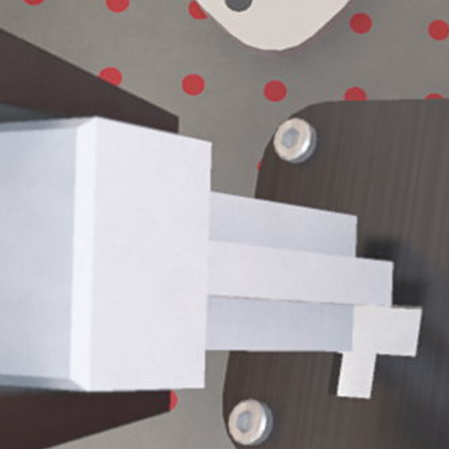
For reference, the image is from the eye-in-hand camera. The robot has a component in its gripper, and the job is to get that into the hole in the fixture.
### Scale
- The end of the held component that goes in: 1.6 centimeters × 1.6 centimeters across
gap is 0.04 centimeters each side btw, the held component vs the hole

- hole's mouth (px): (358, 327)
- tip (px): (341, 283)
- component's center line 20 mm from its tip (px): (217, 273)
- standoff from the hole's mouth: 2.7 mm
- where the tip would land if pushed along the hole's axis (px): (353, 288)
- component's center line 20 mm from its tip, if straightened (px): (231, 240)

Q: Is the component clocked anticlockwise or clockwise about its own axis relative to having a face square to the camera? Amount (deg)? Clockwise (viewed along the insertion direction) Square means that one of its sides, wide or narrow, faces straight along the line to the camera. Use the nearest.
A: 3° anticlockwise

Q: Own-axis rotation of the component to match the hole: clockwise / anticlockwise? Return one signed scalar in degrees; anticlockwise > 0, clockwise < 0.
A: -1

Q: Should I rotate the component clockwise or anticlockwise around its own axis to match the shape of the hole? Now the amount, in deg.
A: 1° clockwise

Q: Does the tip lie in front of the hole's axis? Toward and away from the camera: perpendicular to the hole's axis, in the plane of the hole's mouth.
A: no

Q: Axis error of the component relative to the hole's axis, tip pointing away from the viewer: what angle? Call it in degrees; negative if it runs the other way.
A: -2

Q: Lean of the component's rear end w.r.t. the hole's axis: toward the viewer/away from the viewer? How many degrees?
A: 2° away
